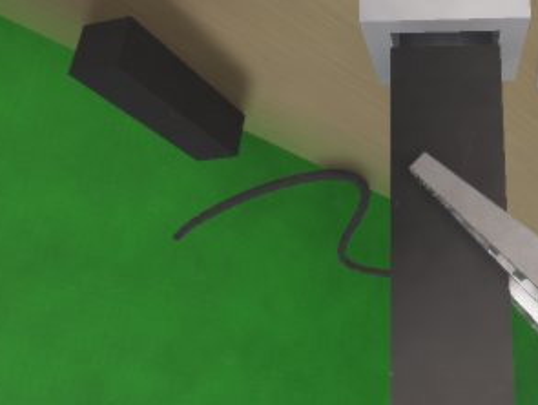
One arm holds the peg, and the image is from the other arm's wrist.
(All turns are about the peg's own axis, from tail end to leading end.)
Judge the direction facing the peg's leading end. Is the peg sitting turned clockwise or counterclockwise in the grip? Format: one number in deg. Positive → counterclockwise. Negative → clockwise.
0
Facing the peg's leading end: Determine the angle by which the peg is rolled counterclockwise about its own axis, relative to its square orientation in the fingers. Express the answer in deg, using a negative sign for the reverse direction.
0
